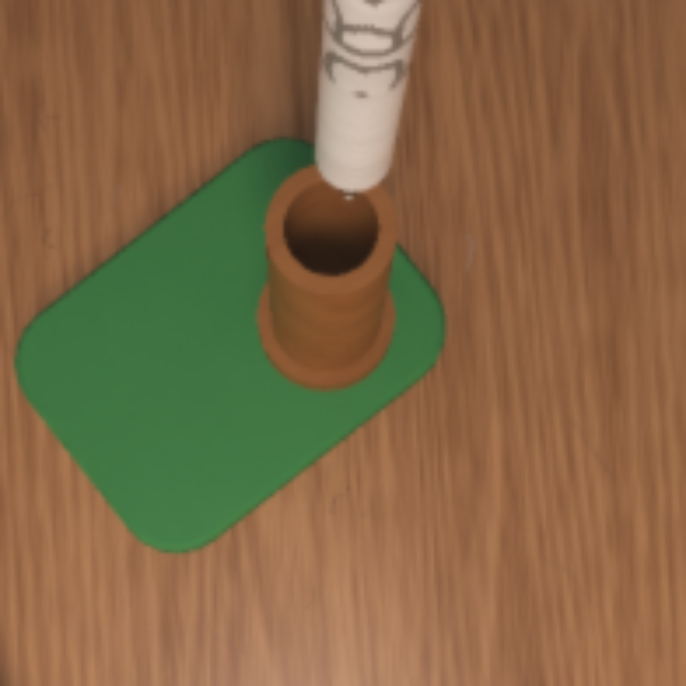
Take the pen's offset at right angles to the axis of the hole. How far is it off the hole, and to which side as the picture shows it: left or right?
1.8 mm to the right

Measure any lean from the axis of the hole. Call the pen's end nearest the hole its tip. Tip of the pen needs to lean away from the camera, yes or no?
No

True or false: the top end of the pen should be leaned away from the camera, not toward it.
True

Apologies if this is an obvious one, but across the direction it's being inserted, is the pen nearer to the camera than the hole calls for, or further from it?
further

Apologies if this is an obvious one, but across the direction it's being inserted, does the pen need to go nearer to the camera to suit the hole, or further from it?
nearer

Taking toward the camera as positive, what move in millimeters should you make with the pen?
3.0 mm
